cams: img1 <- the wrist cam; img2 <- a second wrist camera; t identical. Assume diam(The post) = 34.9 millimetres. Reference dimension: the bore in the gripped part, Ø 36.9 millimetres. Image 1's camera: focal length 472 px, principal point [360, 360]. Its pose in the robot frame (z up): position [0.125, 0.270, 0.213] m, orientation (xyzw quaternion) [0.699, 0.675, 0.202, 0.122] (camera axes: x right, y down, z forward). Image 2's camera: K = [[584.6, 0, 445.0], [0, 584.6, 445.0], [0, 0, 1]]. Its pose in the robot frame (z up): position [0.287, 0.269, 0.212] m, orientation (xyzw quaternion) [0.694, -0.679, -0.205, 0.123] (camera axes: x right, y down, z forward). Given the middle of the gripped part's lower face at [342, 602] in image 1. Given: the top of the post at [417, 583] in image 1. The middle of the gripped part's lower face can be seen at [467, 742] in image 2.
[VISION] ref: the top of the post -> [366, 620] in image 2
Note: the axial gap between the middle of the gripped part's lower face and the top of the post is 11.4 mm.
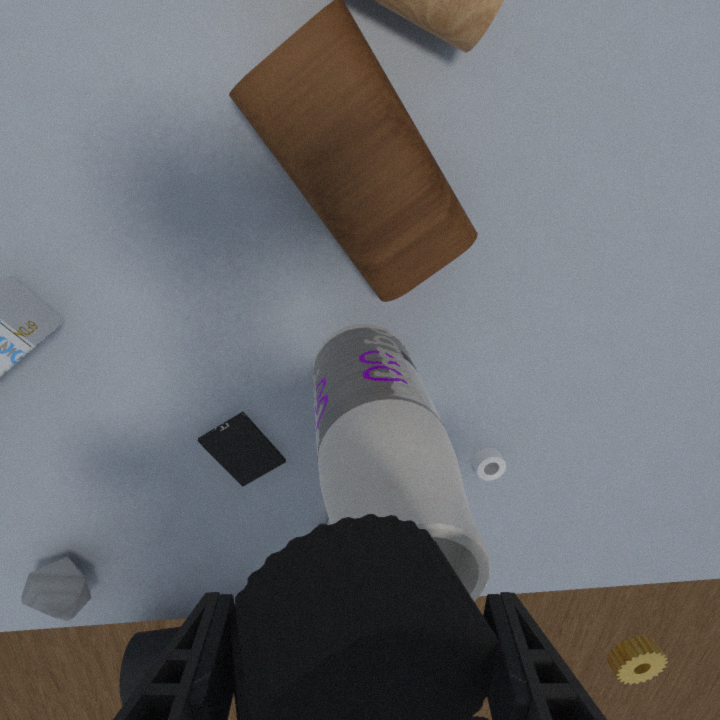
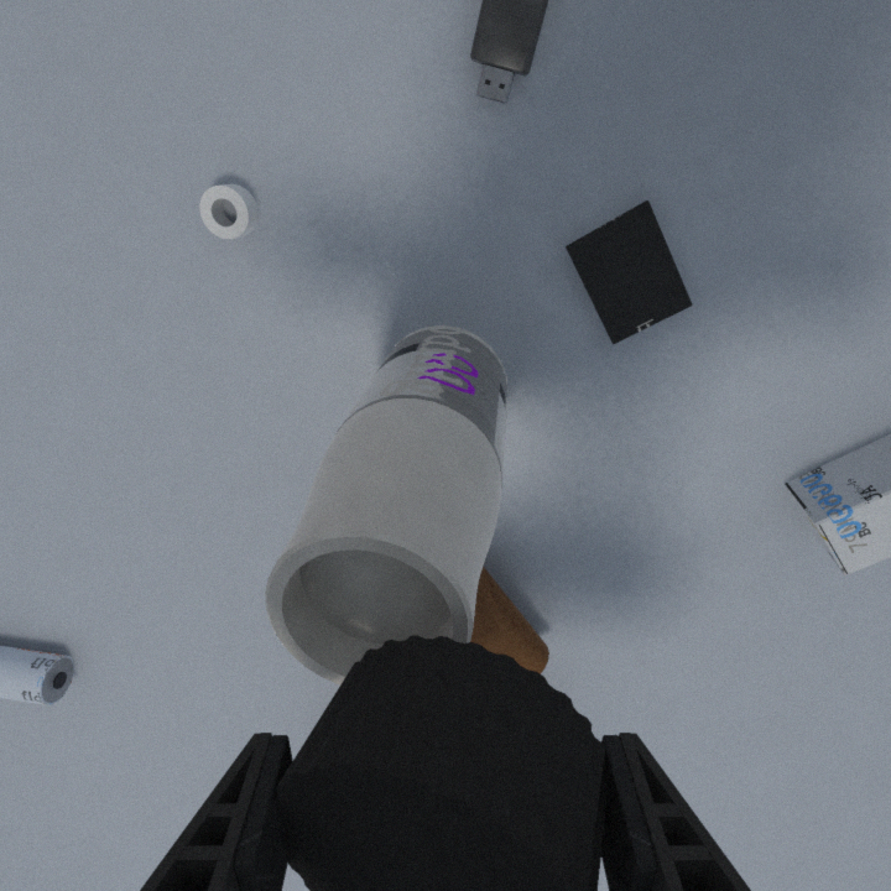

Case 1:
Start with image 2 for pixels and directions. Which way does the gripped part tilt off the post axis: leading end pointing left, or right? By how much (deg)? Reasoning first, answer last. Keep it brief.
Leading end at [467, 742]
20 mm back along its center line: [418, 881]
If it were straight, that would be at [453, 890]
The difference has a component of 35.7 px left
At about 8.15 px/mm, that's 35.7 / 8.15 = 4.4 mm
Its back end leans asin(4.4 / 20) = 13° that way, so its leading end points right
So: 13° right

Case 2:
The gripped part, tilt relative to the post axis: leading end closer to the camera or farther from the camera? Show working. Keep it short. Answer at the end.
If it were straight, the gripped part would be seen about 54° from end-on
It's seen about 56° from end-on
Its back end leans 56 - 54 = 2° farther from the camera, so its leading end points closer to the camera
So: closer

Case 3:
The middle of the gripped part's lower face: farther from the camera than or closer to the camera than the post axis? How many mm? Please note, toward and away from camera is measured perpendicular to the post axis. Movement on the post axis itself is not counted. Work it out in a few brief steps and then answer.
Image 2: leading end at [467, 742], post at [366, 620]
Image 1: leading end at [342, 602], post at [417, 583]
Let g be the gap along the axis, d the offset away from image 2's camera, and s the offset to the right in image 2
s ≈ 19.5 mm
In image 2 it looks 12.4 mm out along the axis: 0.72 g + 0.69 d - 0.09 s = 12.4
In image 1 it looks -0.1 mm out along the axis: 0.8 g - 0.55 d - 0.23 s = -0.1
Solving: g = 11.4 mm, d = 8.6 mm
So: 8.6 mm farther

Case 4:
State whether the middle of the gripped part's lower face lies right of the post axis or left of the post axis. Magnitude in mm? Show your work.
Leading end at [467, 742], post at [366, 620]
Gap along the axis ≈ 11.4 mm
Pushed straight on, it lands at [473, 682]
Its miss has a component of 116.8 px right
Scale that way ≈ 6.0 px/mm
Offset = 116.8 / 6.0 = 19.5 mm
So: 19.5 mm right

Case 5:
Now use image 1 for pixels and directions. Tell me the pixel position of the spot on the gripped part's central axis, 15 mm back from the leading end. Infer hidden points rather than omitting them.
[370, 680]

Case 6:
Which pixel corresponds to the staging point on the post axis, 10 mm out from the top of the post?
[428, 624]

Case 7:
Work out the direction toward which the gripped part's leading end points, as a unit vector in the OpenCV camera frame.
[-0.34, -0.42, 0.85]

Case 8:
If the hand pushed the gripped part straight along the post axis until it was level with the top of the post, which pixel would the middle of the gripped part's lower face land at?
[337, 553]
